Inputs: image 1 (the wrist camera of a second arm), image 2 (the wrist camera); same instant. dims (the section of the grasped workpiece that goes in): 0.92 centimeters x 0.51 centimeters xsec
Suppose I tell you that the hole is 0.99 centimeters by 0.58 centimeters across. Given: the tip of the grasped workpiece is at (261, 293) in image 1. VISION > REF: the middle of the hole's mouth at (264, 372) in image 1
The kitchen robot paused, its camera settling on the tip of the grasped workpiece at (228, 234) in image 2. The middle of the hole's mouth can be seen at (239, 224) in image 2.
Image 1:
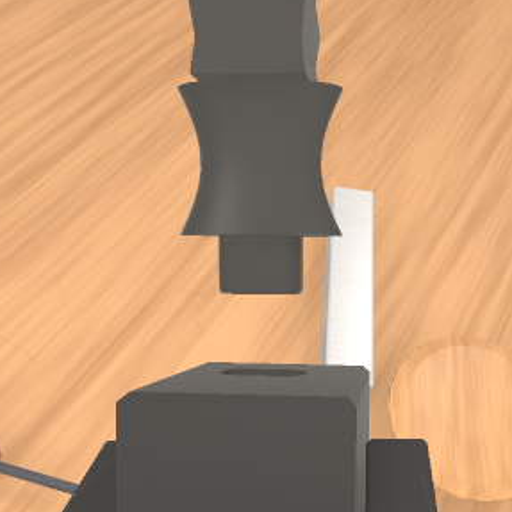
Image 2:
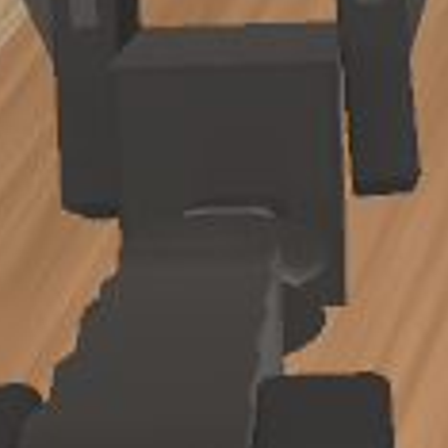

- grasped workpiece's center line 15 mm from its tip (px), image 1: (260, 157)
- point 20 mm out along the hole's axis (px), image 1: (266, 200)
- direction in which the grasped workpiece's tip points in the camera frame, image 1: [-0.01, 1.00, 0.09]
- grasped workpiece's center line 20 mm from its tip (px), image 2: (206, 310)
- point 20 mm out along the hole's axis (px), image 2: (220, 303)
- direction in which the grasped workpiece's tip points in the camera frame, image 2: [-0.02, -0.19, 0.98]
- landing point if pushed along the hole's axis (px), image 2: (237, 202)
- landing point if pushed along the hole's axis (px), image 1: (261, 374)
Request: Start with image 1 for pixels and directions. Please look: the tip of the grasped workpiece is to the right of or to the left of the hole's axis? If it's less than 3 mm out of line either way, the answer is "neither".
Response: neither
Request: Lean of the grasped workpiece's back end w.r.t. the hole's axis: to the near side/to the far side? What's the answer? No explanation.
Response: near side
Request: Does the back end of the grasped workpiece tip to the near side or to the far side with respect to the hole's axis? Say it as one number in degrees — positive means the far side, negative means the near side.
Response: -3
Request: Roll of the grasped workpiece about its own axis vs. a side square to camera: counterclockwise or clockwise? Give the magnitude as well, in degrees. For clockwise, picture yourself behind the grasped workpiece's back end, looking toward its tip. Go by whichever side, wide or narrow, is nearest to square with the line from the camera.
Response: clockwise, 13°
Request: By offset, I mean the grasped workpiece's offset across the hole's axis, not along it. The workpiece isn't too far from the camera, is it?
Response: No, it isn't.
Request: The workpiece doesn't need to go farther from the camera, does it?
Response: Yes, it does.
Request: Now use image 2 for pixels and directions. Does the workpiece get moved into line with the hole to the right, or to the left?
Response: right
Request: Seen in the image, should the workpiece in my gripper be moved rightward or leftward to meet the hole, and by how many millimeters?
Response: Rightward, 0.8 mm
